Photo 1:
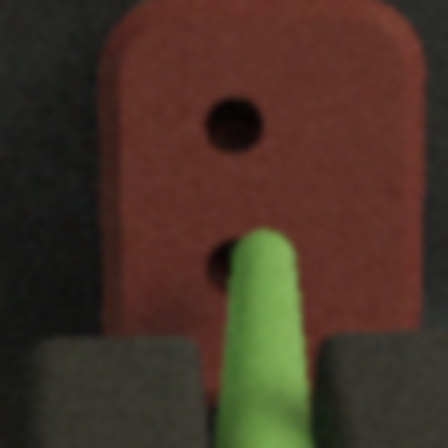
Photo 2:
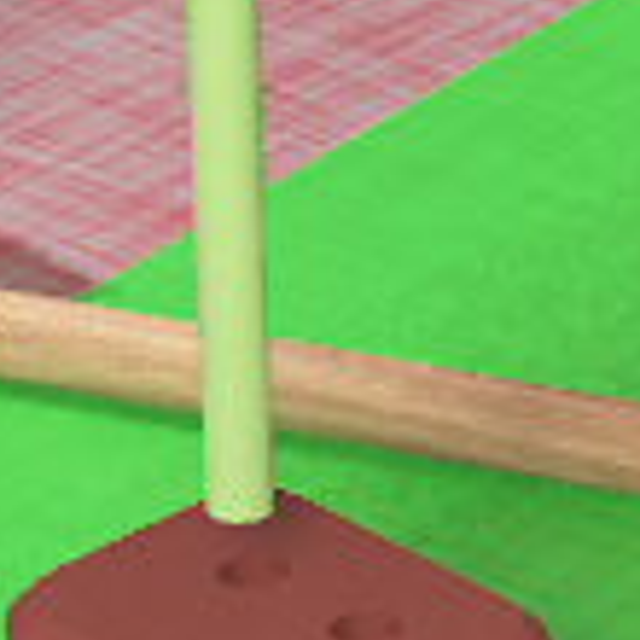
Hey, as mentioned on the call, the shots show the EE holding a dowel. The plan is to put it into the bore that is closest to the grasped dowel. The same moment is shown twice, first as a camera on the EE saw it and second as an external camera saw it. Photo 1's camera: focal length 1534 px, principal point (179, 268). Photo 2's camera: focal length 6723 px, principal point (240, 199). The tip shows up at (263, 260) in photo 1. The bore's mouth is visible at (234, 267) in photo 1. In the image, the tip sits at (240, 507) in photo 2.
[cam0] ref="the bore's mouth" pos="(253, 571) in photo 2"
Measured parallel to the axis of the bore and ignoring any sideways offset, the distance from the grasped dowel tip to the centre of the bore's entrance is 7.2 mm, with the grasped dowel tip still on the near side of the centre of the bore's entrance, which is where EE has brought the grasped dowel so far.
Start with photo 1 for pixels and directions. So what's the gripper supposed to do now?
Swing the dowel's tail end 3° right, pivoting on its tip. Move the dowel 2.2 mm left and 2.0 mm down in the image. Then push it straight in.
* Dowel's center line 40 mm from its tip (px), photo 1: (263, 385)
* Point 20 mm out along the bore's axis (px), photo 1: (244, 315)
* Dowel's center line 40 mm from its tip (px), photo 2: (222, 17)
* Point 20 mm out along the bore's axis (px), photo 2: (233, 339)
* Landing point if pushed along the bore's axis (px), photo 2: (247, 590)
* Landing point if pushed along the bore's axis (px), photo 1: (259, 246)
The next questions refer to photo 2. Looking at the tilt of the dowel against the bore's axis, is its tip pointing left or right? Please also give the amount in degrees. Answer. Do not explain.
Left, 2°
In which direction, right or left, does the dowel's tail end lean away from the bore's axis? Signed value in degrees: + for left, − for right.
-2
